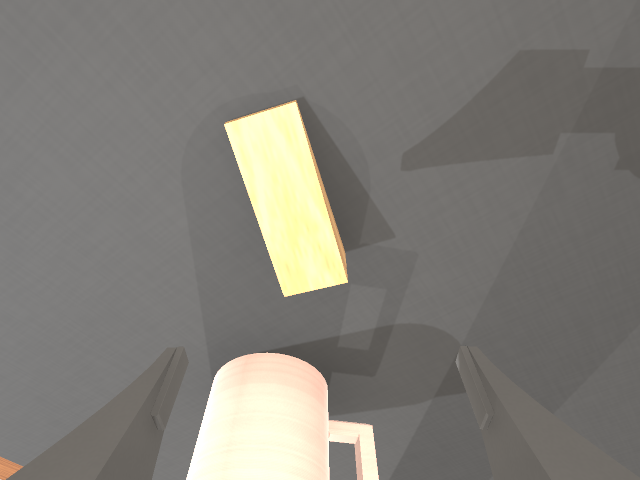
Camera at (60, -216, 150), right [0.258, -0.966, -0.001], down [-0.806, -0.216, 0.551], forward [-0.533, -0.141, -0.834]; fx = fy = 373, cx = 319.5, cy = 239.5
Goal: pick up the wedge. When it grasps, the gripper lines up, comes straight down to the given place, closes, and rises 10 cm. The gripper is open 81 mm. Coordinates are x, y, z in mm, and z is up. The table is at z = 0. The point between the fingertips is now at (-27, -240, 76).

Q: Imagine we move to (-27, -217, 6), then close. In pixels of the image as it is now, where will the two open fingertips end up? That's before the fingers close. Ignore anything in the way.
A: (182, 219) and (362, 218)

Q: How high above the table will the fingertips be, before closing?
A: 6 mm

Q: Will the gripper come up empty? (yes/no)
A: no

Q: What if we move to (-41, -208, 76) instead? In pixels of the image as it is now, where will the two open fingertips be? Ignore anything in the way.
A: (78, 366) and (340, 365)

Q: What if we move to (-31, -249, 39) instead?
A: (238, 289) and (445, 288)
